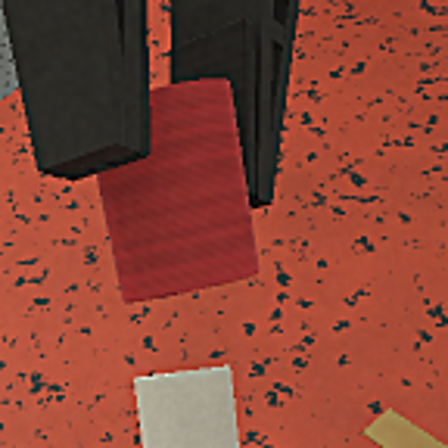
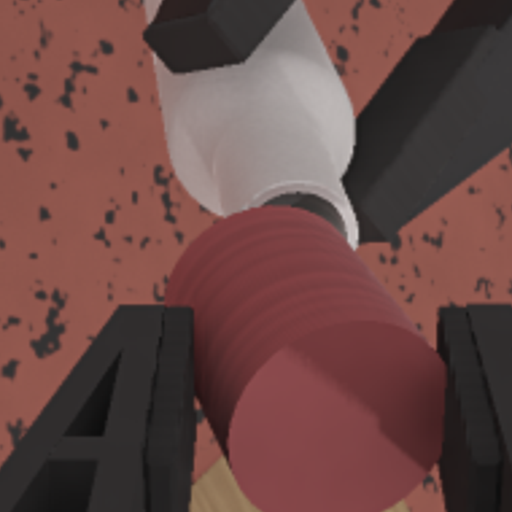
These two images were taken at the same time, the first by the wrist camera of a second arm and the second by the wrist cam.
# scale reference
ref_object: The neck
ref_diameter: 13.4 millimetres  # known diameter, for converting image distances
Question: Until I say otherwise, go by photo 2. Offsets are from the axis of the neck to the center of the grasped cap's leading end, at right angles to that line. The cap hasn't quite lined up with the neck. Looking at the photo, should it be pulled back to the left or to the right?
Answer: It should be pulled back to the right.
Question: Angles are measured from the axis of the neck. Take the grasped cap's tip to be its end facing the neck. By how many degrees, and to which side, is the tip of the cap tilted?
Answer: 9° to the left
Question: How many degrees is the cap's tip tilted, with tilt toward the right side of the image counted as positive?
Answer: -9°
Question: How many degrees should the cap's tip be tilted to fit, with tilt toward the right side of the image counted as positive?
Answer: 9°
